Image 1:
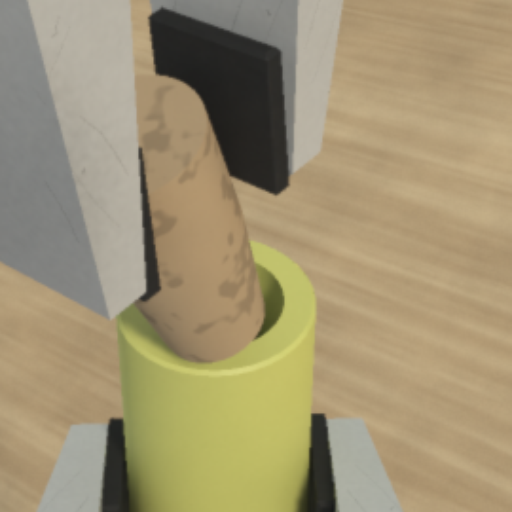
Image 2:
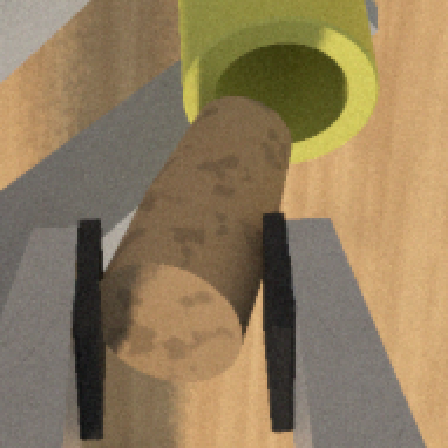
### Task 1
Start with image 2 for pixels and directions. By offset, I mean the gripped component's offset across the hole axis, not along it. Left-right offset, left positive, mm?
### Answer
5 mm
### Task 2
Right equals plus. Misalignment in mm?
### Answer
-5 mm
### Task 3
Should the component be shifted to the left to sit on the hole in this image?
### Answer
No
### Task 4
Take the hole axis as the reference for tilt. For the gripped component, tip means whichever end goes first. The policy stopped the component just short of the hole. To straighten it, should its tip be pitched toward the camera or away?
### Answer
Its tip should be pitched toward the camera.
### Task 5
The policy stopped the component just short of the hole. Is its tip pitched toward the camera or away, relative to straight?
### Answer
Its tip is pitched away from the camera.
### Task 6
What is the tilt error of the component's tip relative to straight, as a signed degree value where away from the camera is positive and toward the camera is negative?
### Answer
+6.1°
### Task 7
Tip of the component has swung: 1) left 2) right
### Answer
2
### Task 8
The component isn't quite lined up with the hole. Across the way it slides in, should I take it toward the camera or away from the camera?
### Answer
toward
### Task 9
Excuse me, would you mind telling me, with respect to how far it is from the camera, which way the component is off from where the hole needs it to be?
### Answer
Too far from the camera
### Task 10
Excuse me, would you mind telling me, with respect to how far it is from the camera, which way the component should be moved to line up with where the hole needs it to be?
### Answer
Nearer the camera
